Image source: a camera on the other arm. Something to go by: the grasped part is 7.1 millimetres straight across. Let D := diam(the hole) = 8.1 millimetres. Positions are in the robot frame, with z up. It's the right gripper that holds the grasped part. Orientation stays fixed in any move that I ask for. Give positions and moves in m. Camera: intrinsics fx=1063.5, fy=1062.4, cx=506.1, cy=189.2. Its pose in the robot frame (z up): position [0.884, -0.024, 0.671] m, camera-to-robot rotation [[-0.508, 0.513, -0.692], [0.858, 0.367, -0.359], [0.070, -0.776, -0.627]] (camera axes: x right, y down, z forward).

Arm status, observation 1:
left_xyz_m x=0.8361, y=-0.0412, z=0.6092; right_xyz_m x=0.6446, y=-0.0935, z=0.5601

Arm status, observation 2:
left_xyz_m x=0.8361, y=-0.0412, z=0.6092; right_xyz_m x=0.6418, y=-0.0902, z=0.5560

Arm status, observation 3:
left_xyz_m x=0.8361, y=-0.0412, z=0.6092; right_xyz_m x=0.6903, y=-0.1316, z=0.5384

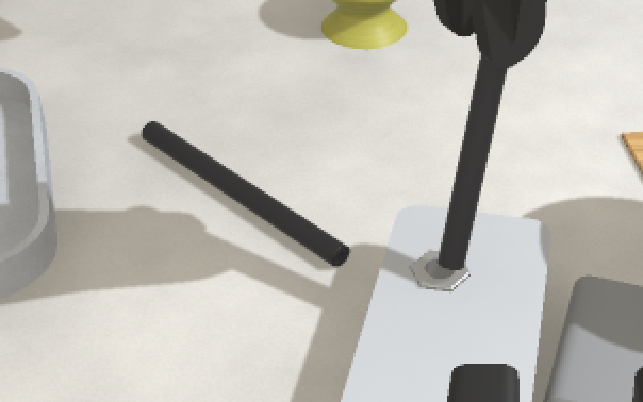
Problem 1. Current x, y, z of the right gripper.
x=0.6903, y=-0.1316, z=0.5384

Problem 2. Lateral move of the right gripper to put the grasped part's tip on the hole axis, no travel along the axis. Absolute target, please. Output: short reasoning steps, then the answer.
Now at x=0.6903, y=-0.1316, z=0.5384
Move by x=-0.0010, y=-0.0038, z=0.0000
x: 0.6903 - 0.0010 = 0.6893
y: -0.1316 - 0.0038 = -0.1354
z: 0.5384 + 0.0000 = 0.5384
So: x=0.6893, y=-0.1354, z=0.5384
